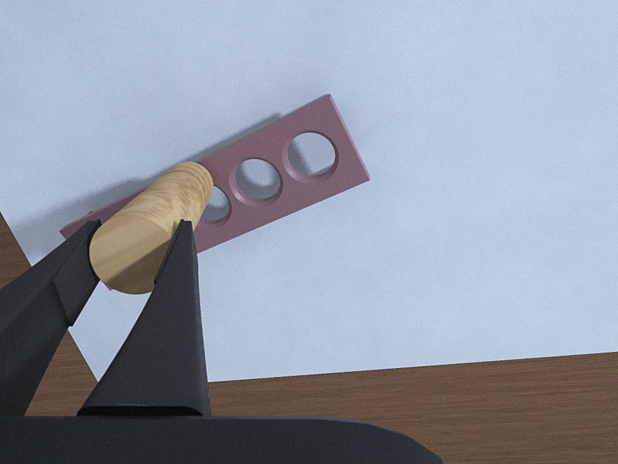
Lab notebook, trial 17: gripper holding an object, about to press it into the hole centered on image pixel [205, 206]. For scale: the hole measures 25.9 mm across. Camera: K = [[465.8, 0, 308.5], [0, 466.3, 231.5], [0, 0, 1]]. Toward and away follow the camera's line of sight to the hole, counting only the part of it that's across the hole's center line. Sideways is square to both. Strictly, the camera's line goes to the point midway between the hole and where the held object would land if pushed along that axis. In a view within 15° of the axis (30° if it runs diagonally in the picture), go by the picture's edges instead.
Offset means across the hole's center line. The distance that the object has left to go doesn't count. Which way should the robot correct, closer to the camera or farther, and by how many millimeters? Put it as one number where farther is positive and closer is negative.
+9.2 mm

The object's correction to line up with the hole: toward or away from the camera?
Away

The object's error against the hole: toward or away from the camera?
Toward

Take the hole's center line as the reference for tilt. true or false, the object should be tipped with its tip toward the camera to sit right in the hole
true

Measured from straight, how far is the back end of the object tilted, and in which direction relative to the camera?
17°, toward the camera

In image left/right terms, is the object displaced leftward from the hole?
Yes
